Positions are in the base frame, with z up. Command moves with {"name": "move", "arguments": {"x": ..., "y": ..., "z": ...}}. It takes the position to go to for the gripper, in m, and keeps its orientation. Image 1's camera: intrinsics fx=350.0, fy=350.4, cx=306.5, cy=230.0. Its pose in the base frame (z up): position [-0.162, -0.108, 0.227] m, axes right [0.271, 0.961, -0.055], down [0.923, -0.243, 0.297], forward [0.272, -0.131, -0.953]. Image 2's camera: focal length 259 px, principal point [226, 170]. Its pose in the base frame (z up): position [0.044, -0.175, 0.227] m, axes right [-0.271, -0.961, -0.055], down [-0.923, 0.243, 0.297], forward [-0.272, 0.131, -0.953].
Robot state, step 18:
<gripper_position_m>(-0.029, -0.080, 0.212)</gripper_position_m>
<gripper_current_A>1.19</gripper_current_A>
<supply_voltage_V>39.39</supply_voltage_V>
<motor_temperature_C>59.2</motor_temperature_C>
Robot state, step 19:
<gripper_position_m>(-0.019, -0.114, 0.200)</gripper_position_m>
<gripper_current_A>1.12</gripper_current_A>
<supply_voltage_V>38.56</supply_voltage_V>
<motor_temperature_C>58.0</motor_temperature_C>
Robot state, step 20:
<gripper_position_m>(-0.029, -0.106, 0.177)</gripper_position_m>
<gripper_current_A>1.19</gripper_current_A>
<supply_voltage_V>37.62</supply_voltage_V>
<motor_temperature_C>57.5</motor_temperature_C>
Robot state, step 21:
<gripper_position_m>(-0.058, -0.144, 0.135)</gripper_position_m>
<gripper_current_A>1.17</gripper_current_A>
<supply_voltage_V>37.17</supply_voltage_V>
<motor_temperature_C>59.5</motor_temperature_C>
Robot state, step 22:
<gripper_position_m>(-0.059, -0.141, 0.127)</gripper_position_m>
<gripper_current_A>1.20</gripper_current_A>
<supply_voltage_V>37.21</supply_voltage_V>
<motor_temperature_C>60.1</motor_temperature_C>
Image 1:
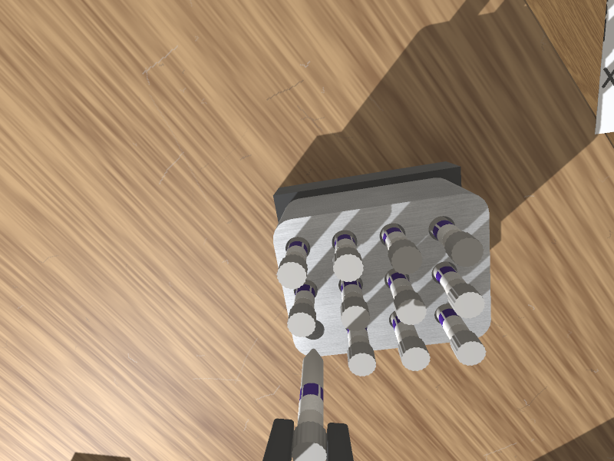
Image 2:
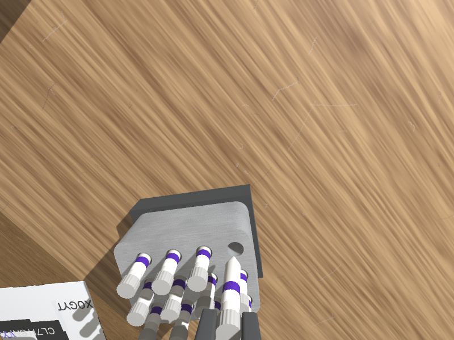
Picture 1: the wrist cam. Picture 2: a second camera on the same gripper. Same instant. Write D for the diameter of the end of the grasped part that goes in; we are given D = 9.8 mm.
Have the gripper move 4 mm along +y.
{"name": "move", "arguments": {"x": -0.059, "y": -0.137, "z": 0.127}}
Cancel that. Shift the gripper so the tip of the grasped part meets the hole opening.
{"name": "move", "arguments": {"x": -0.062, "y": -0.141, "z": 0.113}}
